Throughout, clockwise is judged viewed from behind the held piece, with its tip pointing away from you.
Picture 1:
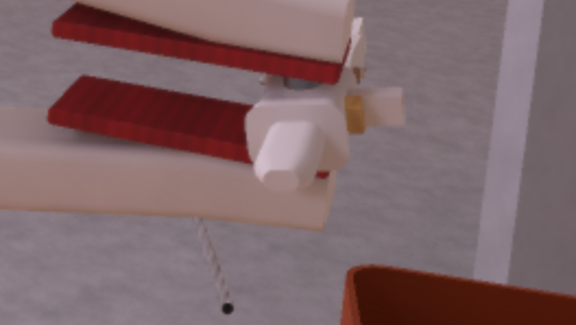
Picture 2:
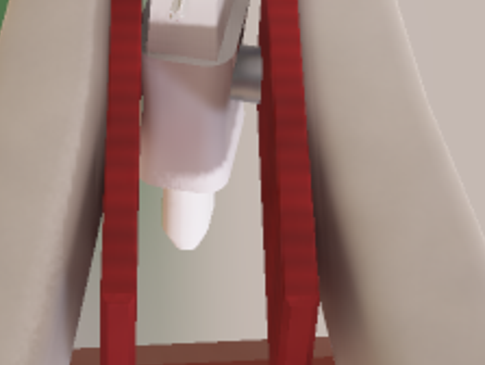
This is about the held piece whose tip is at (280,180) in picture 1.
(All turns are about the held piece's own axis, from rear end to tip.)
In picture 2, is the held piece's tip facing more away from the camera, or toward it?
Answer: away
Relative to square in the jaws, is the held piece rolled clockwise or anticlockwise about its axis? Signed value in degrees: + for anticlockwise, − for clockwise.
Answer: -12
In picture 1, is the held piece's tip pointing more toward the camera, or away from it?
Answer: toward
